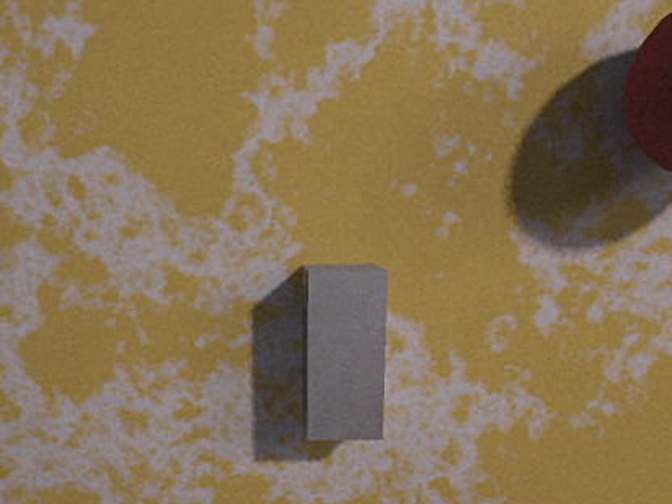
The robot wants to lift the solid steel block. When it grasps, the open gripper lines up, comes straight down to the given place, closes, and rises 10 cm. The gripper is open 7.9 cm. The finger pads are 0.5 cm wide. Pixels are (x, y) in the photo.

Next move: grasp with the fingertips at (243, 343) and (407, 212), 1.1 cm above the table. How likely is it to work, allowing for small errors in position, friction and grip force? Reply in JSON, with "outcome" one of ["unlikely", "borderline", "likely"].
{"outcome": "unlikely"}
